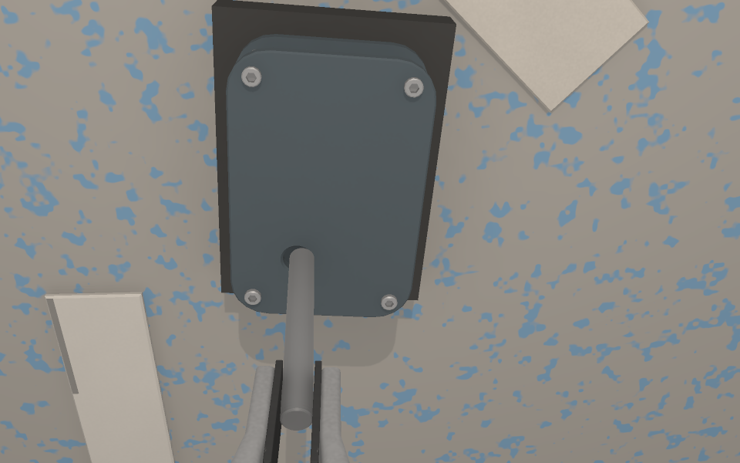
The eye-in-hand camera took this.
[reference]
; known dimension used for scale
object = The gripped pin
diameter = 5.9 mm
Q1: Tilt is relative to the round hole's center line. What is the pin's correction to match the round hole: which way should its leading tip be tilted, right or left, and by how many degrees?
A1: Right, 1.7 degrees
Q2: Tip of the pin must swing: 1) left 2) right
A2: 2
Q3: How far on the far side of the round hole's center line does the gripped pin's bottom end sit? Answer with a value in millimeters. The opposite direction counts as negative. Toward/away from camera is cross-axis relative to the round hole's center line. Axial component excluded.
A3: -1.8
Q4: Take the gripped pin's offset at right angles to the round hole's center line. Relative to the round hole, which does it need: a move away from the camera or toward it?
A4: away
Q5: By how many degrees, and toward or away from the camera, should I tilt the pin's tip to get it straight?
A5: 4.5 degrees, away from the camera.
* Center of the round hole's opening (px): (296, 259)
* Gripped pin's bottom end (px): (301, 257)
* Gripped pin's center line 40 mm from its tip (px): (297, 380)
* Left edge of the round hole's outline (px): (282, 258)
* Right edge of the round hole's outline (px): (311, 261)
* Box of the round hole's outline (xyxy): [282, 247, 310, 271]
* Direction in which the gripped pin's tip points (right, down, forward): [-0.07, -0.55, 0.83]
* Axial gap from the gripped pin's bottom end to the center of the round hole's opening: 1.6 mm
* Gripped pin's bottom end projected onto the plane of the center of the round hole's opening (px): (302, 253)
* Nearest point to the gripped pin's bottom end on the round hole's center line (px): (296, 263)
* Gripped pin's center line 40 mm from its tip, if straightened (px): (292, 367)
